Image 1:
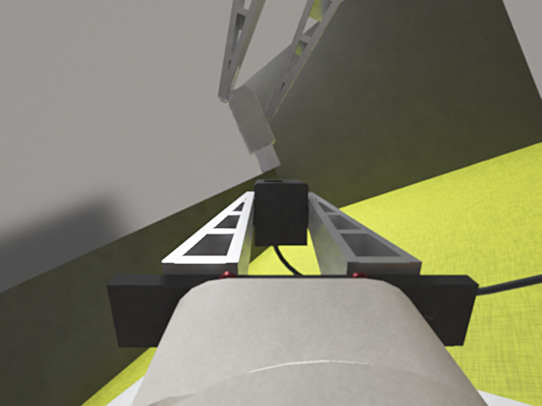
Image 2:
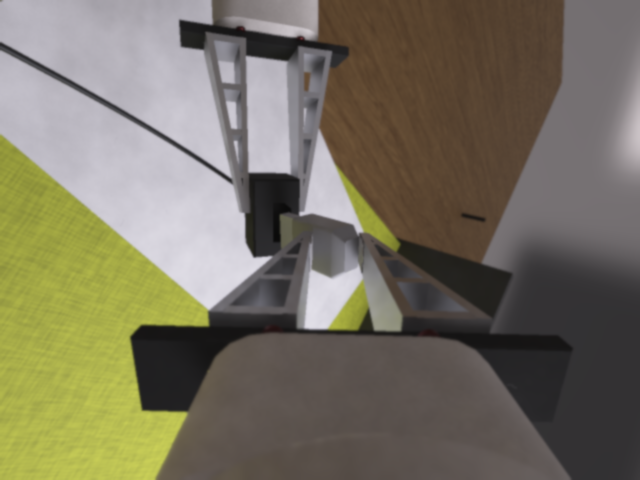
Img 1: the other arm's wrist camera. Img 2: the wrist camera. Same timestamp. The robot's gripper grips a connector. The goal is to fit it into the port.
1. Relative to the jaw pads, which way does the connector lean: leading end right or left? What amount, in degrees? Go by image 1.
right, 44.8 degrees
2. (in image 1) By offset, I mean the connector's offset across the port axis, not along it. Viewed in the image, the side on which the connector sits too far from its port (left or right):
Left
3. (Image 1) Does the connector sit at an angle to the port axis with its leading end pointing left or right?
right
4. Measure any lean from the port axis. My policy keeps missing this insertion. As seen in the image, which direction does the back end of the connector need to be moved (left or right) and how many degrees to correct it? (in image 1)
Right, 23.7 degrees
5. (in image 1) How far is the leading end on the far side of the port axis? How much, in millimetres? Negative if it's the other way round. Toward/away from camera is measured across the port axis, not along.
4.0
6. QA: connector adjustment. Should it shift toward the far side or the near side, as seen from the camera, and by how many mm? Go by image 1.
Near side, 4.0 mm
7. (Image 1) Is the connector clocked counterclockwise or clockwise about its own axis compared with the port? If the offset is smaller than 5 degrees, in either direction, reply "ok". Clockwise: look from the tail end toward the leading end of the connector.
ok
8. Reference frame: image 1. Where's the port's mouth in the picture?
[273, 180]
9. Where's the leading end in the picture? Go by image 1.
[271, 169]
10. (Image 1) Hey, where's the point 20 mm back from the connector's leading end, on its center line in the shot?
[257, 138]
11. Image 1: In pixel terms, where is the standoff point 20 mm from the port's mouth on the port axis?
[273, 147]
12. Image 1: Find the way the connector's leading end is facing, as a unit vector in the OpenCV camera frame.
[0.40, 0.91, 0.12]
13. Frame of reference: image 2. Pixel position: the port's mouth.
[282, 222]
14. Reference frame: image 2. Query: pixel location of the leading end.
[287, 232]
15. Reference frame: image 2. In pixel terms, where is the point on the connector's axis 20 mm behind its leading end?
[310, 240]
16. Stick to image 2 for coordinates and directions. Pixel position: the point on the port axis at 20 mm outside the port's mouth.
[291, 231]
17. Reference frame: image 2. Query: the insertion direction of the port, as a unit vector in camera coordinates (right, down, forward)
[-0.35, -0.29, 0.89]
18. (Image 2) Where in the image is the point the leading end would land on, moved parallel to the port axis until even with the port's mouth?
[284, 229]
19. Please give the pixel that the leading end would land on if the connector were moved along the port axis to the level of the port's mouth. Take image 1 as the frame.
[271, 180]
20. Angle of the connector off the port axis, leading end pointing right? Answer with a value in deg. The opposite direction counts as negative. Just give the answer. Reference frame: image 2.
-23.7
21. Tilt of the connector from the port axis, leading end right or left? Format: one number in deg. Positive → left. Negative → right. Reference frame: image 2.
23.7
